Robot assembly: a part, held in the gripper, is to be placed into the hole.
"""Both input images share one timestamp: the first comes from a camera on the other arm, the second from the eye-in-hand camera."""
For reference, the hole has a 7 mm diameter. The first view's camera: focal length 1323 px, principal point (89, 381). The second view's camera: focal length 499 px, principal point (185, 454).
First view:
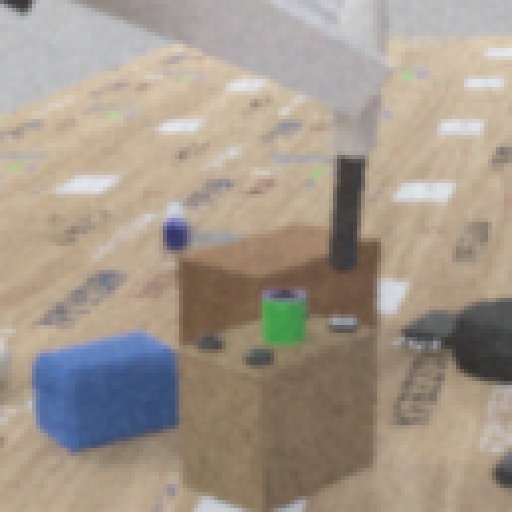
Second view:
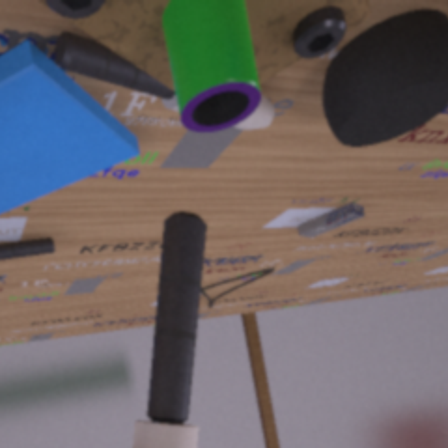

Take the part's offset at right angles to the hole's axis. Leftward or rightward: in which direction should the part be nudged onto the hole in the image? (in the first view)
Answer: Leftward
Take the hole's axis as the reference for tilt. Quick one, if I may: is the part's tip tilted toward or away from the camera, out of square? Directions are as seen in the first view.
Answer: Away
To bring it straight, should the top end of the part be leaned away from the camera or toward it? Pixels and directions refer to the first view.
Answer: Lean it 17 degrees away from the camera.
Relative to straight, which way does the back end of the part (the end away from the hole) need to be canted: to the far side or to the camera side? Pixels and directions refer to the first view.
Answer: Far side
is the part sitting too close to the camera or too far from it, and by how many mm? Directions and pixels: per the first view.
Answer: too close to the camera, 2.4 mm
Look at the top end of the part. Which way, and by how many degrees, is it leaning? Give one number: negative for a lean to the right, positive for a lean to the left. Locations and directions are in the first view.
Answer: -3°
